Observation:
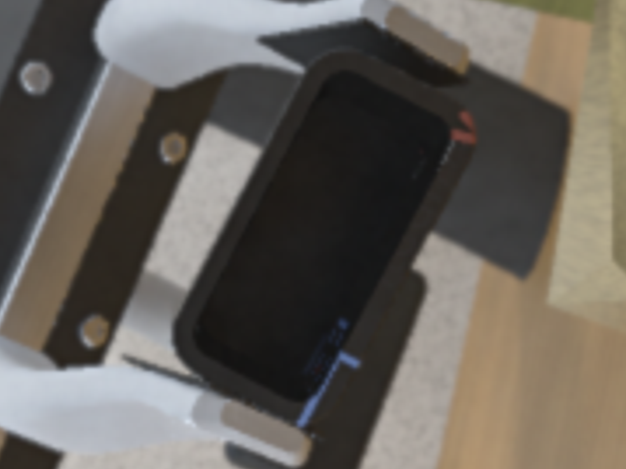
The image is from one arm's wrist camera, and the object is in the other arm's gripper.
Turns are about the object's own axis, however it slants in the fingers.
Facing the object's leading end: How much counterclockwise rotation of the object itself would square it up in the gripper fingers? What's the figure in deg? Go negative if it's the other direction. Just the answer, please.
5

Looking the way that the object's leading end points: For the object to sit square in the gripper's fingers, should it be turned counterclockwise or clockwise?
clockwise

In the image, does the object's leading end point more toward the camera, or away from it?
toward

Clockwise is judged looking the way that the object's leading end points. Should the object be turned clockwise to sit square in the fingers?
yes

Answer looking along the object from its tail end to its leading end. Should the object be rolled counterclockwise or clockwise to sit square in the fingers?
clockwise
